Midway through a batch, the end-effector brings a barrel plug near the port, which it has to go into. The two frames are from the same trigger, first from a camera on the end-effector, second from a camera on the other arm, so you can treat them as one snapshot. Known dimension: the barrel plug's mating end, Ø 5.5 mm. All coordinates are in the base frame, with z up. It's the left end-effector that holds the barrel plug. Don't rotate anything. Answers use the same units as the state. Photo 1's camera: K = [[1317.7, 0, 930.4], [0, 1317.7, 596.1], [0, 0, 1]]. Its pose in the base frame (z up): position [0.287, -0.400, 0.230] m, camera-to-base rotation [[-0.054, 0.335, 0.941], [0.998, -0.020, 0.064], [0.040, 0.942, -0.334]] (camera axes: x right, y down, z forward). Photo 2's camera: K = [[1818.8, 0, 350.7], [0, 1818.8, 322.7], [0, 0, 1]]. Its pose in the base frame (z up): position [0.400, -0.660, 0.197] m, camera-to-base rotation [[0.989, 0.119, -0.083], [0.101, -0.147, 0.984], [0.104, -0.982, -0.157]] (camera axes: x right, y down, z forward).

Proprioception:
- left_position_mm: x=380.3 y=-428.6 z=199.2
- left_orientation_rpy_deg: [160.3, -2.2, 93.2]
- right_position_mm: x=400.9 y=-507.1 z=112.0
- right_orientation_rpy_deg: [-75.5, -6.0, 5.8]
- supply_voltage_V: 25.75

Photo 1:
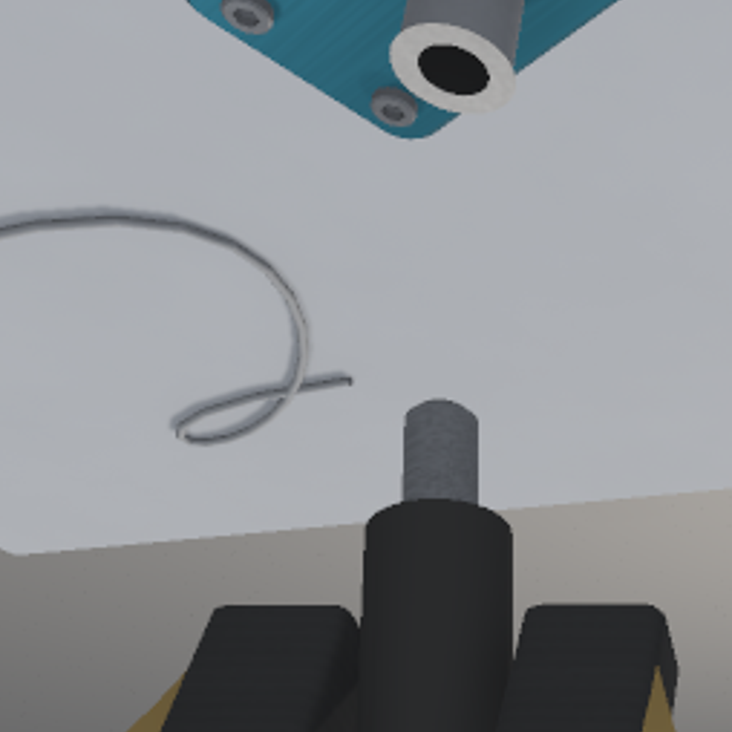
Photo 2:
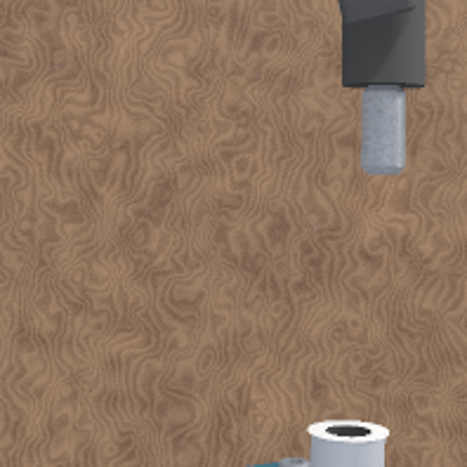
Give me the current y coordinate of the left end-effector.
-428.6
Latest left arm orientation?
[160.3, -2.2, 93.2]
